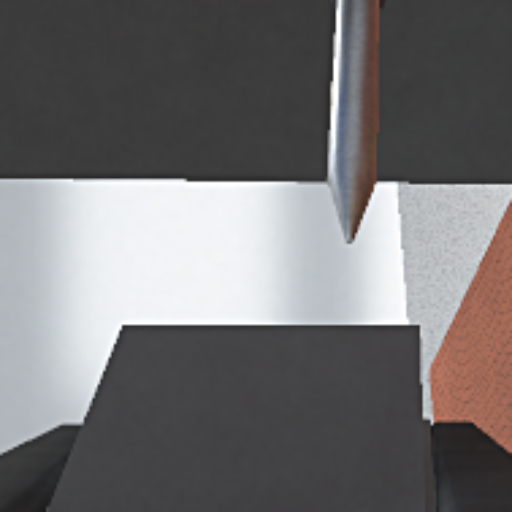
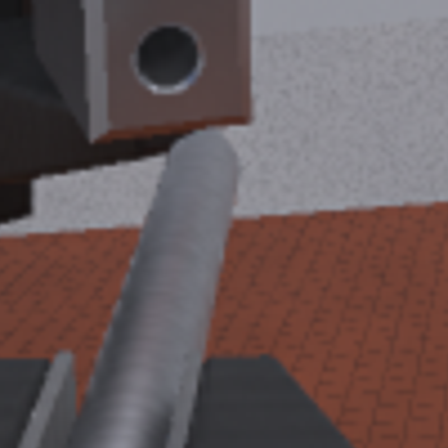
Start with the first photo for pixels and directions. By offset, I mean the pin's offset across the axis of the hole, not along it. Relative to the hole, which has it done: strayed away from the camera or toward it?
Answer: toward
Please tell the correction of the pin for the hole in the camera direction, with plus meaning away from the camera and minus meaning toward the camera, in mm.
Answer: +1.3 mm
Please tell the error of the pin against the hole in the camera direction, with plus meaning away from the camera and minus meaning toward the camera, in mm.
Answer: -1.3 mm
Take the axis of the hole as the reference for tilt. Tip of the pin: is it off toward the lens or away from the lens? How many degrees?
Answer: Away from the lens, 20°
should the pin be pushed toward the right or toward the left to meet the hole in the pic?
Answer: toward the left
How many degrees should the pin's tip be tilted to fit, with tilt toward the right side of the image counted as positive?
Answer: -2°
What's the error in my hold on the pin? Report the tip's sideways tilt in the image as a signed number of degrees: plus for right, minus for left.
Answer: 2°
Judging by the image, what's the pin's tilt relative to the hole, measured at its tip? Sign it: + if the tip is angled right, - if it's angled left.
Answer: 2°
